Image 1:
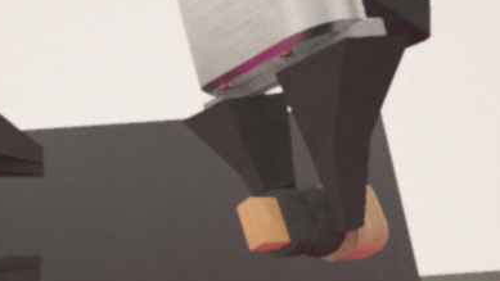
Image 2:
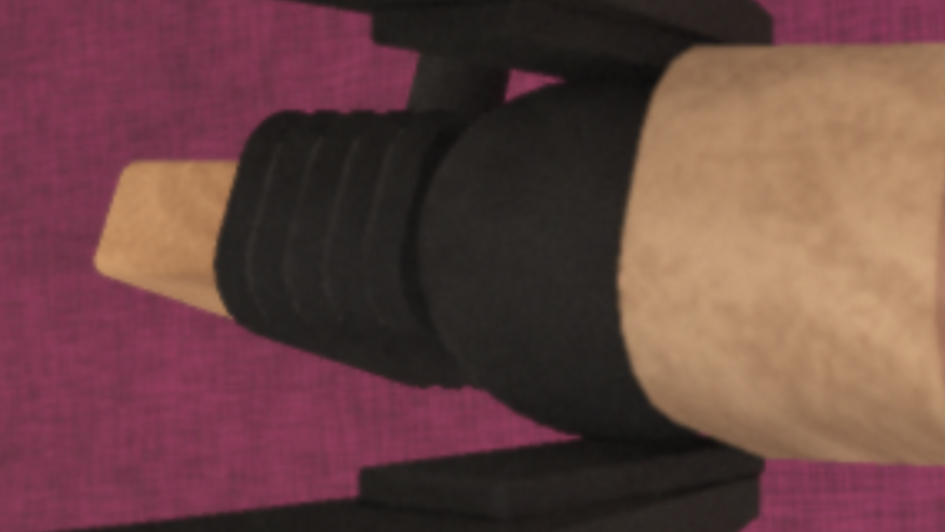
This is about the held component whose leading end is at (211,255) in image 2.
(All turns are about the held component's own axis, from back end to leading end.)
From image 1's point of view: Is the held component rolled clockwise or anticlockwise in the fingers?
Anticlockwise
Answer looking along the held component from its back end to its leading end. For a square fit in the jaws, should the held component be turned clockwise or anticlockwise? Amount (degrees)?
Anticlockwise, 17 degrees
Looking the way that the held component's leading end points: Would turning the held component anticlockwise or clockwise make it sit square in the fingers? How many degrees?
Anticlockwise, 17 degrees
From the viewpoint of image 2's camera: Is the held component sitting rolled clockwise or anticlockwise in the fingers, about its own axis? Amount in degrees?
Clockwise, 17 degrees
